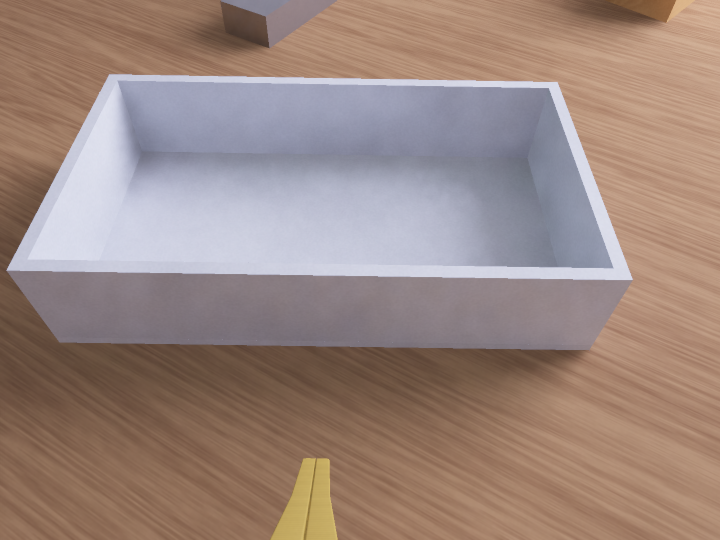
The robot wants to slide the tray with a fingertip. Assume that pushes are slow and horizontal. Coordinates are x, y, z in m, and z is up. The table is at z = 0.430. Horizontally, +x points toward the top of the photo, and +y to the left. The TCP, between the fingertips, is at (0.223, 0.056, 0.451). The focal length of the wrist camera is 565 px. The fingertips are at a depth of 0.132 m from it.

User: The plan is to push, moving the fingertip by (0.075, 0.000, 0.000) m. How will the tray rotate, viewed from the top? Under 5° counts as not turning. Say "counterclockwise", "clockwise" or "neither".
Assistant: neither

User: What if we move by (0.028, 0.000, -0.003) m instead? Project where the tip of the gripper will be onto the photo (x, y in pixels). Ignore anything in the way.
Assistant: (322, 373)
